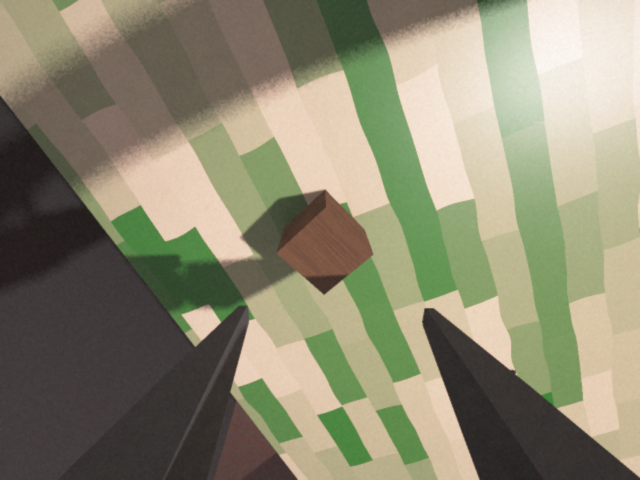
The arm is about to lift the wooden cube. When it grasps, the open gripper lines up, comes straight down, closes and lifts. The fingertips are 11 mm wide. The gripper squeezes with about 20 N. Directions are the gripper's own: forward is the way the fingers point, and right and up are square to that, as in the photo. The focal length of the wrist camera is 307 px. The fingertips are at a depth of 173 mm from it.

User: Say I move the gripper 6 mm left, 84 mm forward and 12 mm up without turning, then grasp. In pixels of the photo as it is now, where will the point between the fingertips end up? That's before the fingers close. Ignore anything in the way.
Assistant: (324, 236)

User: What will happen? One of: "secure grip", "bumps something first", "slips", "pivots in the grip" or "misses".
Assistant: secure grip
